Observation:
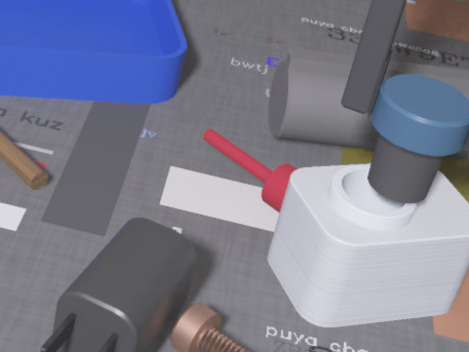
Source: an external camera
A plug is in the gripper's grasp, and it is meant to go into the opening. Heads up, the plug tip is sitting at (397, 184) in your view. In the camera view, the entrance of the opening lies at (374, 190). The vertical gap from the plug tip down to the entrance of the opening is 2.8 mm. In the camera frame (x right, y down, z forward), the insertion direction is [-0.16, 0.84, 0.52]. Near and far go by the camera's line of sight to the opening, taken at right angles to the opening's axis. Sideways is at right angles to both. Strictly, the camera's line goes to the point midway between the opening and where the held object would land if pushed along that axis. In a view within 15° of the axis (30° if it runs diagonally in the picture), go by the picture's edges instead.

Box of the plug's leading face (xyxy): [367, 166, 427, 203]
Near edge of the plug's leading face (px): (392, 200)
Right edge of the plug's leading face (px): (426, 195)
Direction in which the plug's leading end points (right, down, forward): [-0.16, 0.84, 0.52]
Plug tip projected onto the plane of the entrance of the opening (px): (394, 191)
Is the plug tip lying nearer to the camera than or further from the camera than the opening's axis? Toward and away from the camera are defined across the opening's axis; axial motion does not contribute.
Further
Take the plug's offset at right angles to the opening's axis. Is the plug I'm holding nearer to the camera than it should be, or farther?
It's farther than it should be.
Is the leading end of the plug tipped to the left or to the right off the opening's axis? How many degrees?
0°
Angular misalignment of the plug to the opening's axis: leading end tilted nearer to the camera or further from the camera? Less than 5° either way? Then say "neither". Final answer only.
neither
